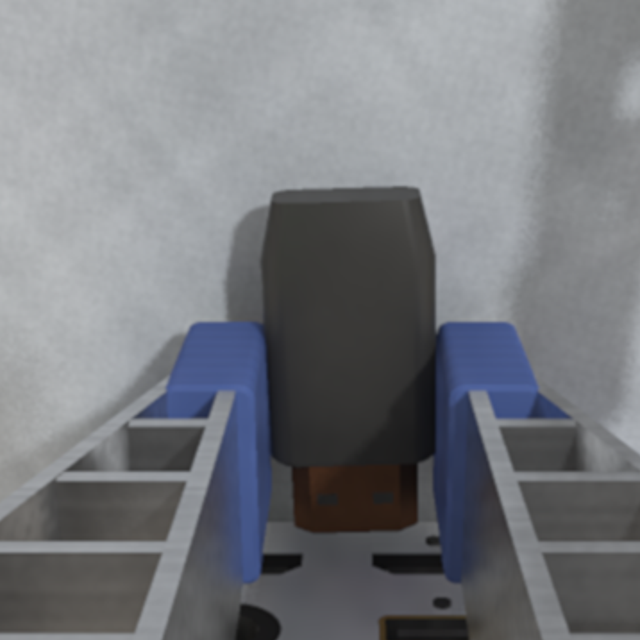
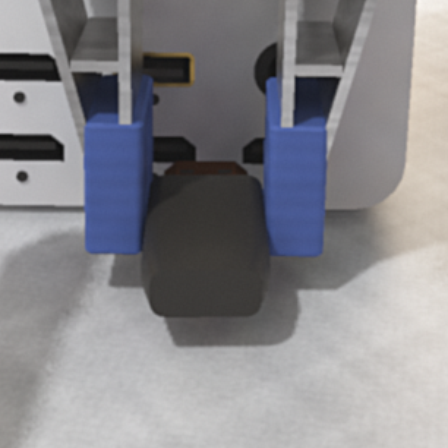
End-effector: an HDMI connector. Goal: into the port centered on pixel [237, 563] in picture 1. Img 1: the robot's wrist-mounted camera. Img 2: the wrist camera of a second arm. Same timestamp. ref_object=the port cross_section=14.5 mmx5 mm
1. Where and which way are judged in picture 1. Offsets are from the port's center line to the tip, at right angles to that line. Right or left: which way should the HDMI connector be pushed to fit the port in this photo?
It should be pushed to the left.

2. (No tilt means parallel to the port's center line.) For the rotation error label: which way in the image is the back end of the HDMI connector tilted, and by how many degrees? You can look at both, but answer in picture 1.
Left, 1.7°

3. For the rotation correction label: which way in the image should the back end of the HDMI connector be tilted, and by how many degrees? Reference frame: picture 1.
Right, 1.7°

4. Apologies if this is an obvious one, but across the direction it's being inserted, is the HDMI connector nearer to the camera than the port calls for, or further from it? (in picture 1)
further

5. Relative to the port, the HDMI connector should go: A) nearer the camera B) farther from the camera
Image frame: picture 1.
A

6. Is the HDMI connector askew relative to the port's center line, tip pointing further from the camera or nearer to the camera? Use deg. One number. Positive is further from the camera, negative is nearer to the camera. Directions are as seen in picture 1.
0.0

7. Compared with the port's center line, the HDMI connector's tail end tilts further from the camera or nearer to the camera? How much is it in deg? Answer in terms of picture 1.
0.0°
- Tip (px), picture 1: (356, 524)
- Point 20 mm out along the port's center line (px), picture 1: (231, 396)
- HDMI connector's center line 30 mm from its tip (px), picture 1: (348, 264)
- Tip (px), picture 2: (205, 172)
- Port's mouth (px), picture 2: (284, 151)
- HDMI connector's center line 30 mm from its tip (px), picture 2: (205, 265)
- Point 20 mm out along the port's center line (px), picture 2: (289, 206)
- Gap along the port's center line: 4 mm
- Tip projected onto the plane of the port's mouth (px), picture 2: (206, 163)
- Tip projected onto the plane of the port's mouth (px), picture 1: (356, 553)
